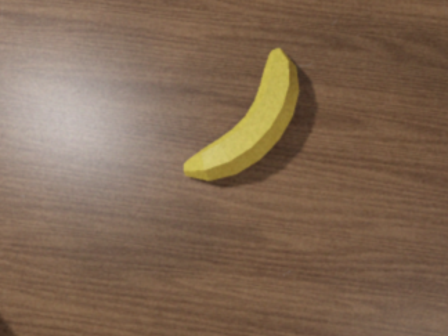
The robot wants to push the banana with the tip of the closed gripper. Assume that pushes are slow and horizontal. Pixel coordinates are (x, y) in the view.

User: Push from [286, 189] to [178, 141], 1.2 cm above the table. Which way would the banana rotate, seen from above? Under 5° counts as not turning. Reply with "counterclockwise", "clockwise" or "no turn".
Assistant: clockwise
